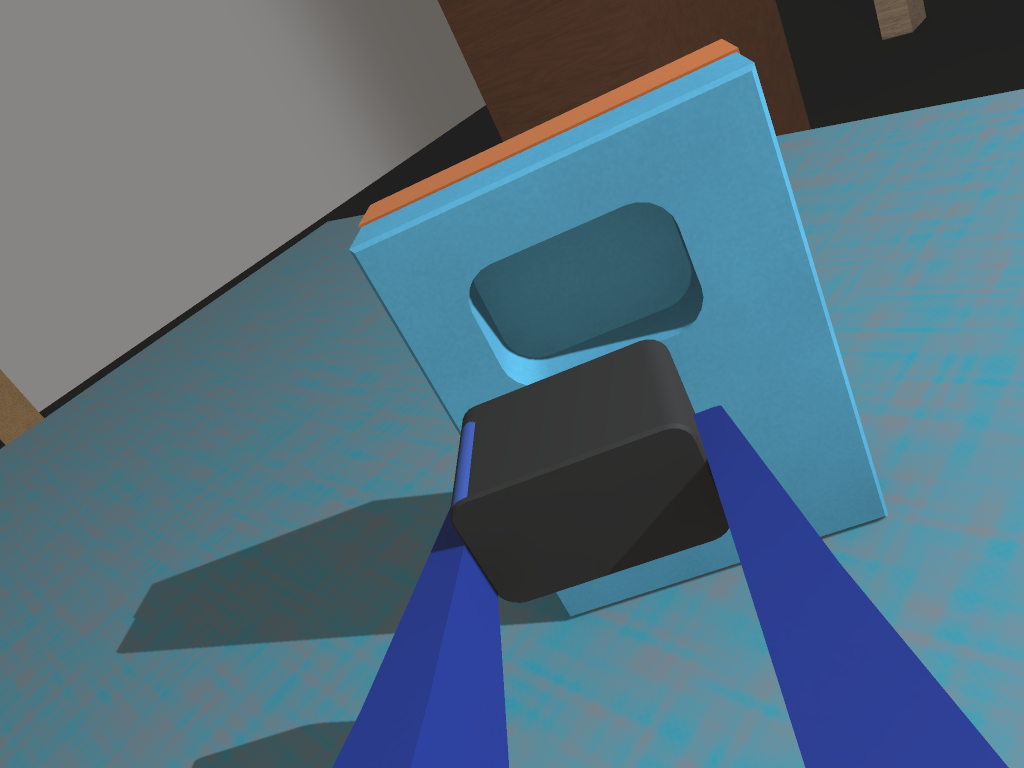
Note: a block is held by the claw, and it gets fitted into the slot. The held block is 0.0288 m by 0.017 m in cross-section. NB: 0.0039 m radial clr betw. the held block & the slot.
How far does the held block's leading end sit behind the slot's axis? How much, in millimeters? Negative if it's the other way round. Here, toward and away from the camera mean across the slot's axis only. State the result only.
2.9
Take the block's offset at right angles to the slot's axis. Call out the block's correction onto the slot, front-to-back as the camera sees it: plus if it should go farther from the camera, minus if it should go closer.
-2.9 mm
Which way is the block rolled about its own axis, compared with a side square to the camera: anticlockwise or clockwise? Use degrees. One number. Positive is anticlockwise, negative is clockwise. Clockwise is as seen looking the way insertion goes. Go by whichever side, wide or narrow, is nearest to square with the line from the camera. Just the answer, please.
18
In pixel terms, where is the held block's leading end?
[580, 423]
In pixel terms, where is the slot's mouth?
[585, 300]
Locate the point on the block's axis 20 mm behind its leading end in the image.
[590, 521]
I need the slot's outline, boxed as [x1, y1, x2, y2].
[469, 202, 701, 386]
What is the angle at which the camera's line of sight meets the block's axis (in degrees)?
33 deg
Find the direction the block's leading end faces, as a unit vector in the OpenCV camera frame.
[0.01, -0.50, 0.87]
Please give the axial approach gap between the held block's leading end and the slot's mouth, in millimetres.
32.9 mm
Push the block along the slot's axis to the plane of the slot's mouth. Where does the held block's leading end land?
[569, 318]
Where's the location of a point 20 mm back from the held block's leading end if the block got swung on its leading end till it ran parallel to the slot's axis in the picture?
[590, 521]
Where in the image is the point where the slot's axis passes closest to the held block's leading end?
[601, 402]
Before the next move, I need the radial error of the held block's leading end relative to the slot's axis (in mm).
4.2 mm
